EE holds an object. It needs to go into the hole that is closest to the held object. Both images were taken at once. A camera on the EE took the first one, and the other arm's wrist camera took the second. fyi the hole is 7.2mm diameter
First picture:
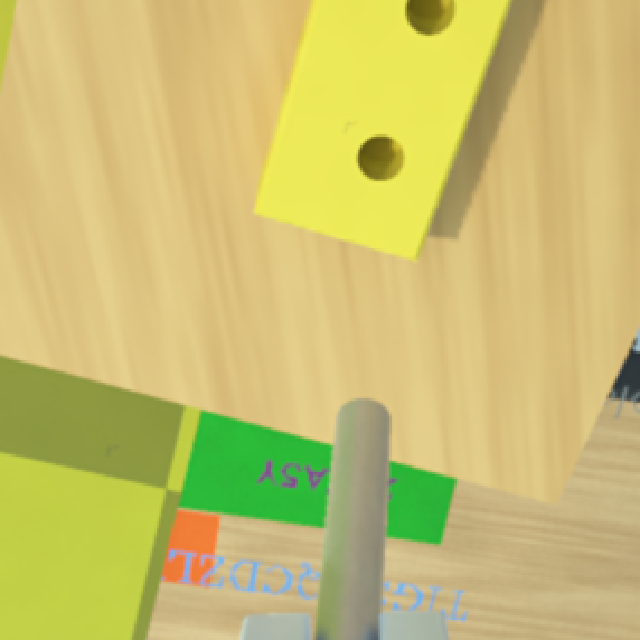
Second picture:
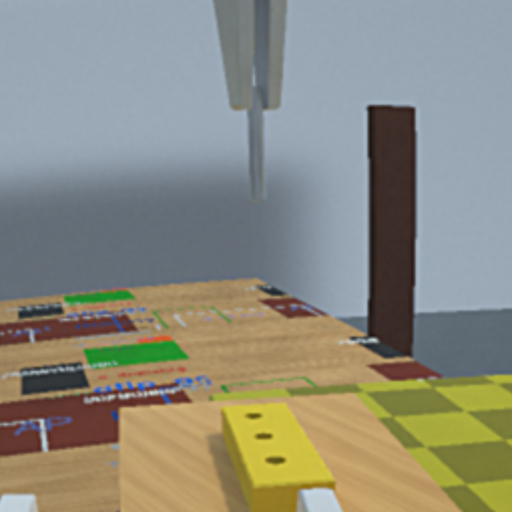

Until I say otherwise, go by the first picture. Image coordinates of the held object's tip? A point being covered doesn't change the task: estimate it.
(363, 421)

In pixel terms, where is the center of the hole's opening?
(380, 158)

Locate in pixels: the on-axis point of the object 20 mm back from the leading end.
(354, 542)

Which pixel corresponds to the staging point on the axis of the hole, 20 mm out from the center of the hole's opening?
(383, 207)

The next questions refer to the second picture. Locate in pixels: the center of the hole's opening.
(253, 415)

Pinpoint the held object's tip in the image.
(258, 199)

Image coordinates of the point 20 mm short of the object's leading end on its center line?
(256, 145)

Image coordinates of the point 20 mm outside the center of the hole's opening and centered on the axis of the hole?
(252, 366)

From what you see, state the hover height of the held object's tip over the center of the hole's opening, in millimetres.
83

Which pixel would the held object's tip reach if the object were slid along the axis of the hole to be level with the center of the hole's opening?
(262, 415)

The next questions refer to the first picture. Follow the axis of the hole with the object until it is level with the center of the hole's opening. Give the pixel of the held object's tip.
(358, 150)

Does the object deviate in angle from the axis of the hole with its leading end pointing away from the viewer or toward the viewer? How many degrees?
5° toward

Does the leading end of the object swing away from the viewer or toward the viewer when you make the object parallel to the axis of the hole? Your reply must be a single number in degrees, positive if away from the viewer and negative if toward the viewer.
5

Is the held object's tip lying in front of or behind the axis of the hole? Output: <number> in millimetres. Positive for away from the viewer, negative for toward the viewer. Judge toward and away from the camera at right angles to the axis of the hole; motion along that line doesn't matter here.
-1

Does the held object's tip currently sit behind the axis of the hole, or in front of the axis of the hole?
in front

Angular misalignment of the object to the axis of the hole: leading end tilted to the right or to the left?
right

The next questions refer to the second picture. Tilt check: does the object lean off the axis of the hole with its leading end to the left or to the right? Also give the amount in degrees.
0°
